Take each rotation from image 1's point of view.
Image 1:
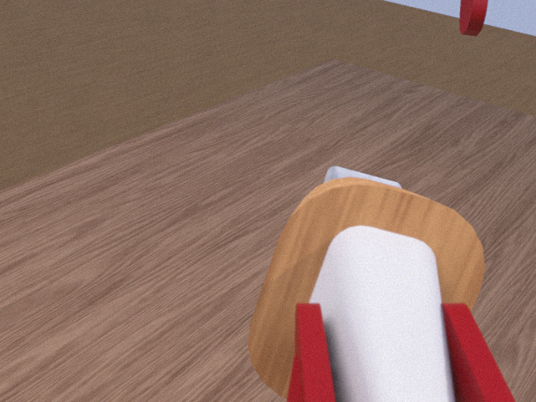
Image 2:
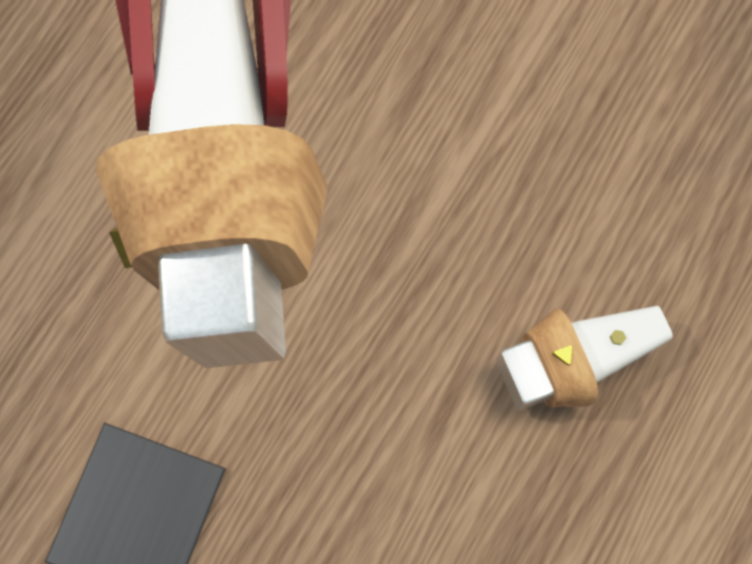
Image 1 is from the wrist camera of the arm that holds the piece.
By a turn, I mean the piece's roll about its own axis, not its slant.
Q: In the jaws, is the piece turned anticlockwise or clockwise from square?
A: Clockwise
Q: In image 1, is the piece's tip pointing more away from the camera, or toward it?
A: Away
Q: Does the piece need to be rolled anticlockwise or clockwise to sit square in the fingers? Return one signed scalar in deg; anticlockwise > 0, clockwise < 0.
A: 16
